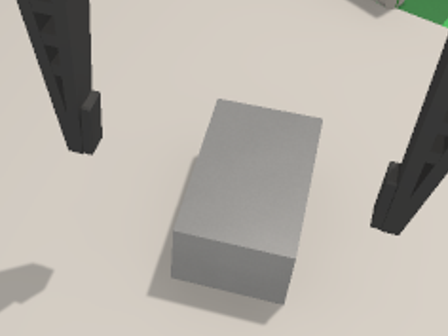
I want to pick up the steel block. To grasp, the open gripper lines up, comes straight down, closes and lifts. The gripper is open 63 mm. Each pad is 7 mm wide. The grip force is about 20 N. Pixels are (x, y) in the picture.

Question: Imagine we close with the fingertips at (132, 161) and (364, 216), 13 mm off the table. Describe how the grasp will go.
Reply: It's held firmly, and lifts cleanly.
